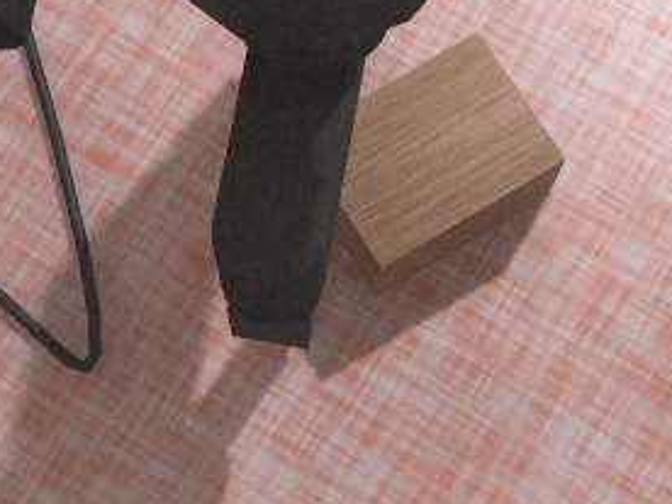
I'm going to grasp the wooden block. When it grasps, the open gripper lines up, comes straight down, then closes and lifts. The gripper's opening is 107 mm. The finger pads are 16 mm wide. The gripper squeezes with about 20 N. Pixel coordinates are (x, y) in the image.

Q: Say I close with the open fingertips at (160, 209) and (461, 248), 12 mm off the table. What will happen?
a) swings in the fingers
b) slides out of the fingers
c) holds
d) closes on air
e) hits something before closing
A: e
